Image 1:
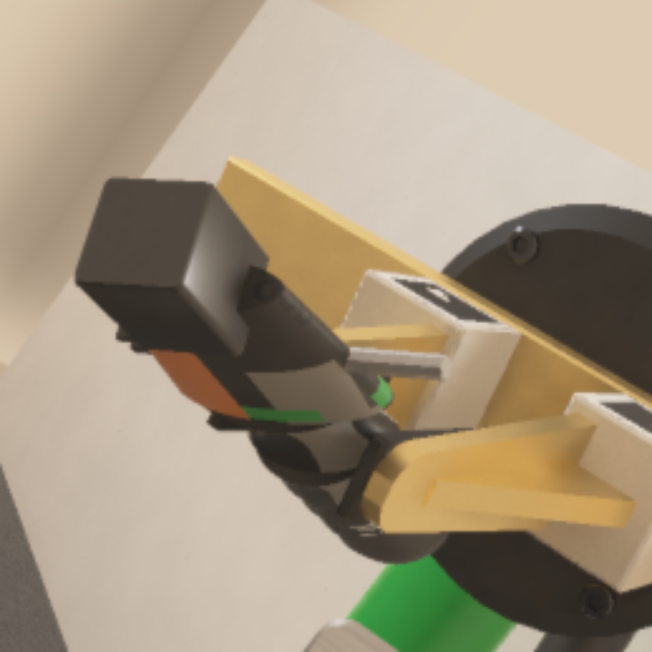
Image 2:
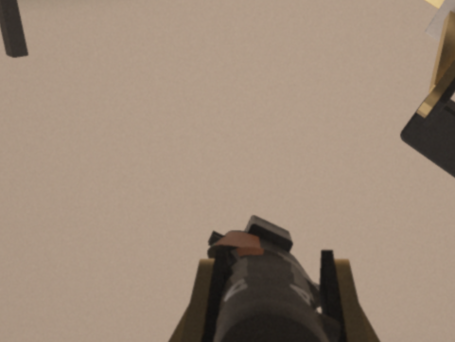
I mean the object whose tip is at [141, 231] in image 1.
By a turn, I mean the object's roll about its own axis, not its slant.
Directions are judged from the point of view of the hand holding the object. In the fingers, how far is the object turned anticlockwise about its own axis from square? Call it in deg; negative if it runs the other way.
-25.4
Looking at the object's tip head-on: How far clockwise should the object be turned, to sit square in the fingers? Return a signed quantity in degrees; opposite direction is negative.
25.4
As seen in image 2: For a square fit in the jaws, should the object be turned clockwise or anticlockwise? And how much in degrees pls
anticlockwise, 25.4°
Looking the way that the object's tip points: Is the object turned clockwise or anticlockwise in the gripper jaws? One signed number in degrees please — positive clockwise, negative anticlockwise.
25.4
